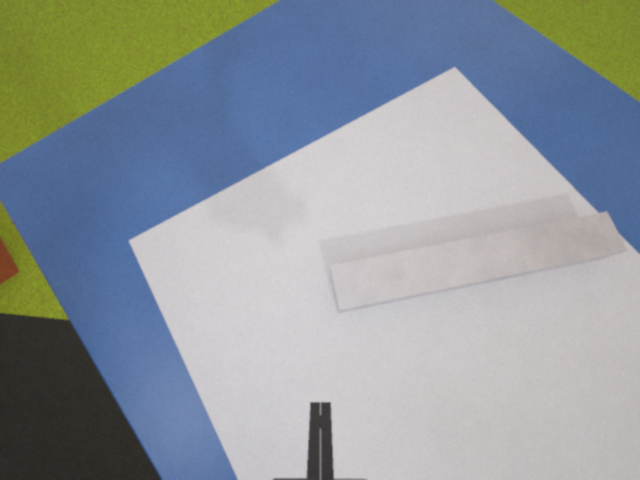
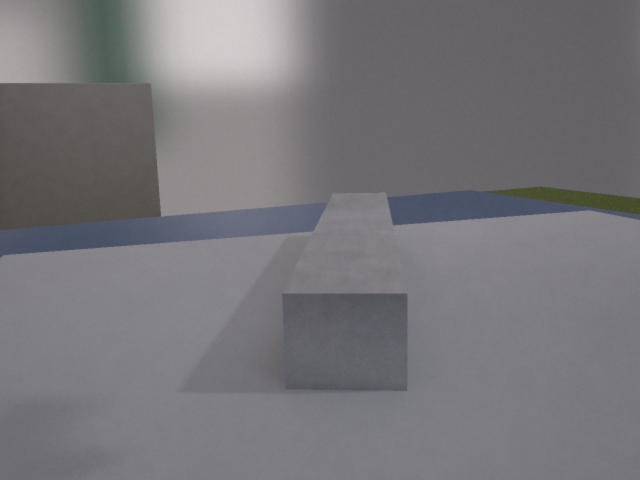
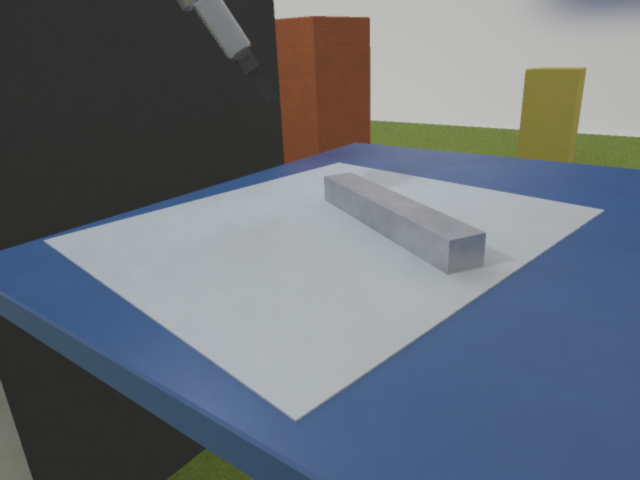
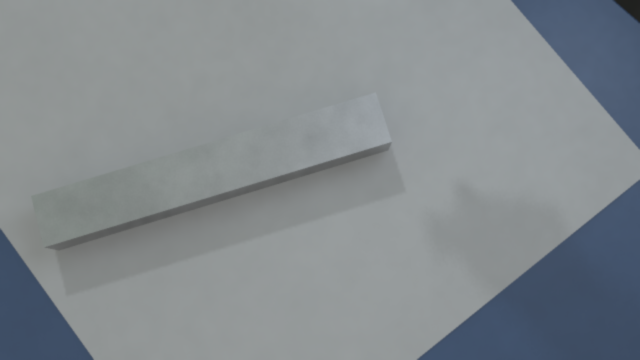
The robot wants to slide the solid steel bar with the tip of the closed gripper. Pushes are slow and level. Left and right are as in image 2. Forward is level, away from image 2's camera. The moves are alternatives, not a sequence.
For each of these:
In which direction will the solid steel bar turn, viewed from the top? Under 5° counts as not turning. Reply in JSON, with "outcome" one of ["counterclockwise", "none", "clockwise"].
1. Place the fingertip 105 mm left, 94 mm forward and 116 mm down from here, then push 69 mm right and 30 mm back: {"outcome": "counterclockwise"}
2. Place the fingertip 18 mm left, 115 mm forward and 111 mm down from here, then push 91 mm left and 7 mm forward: {"outcome": "clockwise"}
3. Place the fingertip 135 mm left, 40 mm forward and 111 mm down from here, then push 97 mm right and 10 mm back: {"outcome": "counterclockwise"}
